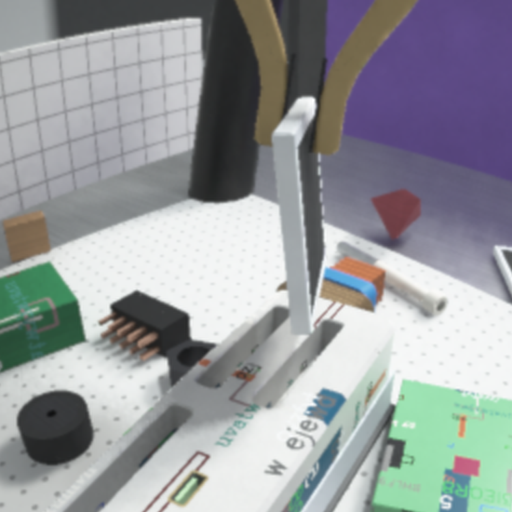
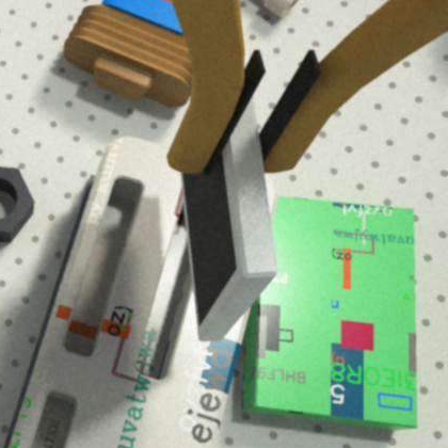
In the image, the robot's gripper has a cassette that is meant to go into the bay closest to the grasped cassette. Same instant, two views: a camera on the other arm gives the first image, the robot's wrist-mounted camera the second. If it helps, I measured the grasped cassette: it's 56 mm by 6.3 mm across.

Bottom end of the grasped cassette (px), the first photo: (310, 294)
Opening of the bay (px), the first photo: (301, 358)
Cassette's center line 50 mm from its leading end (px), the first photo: (299, 156)
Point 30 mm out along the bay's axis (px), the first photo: (303, 286)
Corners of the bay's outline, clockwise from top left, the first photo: (323, 317), (345, 323), (273, 409), (248, 400)
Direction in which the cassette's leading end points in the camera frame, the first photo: [0.08, 0.79, 0.60]
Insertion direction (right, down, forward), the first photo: [-0.02, 0.77, 0.64]
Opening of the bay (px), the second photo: (175, 285)
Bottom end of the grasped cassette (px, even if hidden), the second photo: (199, 242)
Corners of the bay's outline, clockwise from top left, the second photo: (185, 194), (214, 202), (165, 382), (134, 371)
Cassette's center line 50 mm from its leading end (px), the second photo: (230, 168)
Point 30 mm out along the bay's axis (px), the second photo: (200, 258)
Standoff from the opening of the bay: 23.3 mm
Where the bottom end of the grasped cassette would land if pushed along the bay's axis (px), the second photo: (180, 265)
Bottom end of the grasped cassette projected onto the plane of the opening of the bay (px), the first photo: (308, 349)

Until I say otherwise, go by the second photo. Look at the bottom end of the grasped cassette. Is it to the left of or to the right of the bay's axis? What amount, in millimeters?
Right, 2.0 mm

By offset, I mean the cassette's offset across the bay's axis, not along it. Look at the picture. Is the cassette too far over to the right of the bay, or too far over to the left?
right

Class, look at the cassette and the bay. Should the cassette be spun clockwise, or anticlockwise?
clockwise

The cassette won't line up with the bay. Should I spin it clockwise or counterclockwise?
Spin it 20° clockwise.

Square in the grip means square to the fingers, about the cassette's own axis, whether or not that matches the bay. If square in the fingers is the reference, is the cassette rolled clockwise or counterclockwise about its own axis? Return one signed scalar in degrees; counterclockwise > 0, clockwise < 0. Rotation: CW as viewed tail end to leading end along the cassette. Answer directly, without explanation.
0

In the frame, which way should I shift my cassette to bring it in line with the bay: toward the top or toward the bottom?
bottom

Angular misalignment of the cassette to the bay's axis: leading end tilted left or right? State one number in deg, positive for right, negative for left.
6

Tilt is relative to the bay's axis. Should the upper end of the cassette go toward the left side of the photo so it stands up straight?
No

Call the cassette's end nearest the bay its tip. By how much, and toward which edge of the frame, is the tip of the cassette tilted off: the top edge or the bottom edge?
2° toward the bottom edge

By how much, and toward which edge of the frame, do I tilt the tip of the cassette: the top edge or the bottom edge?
2° toward the top edge
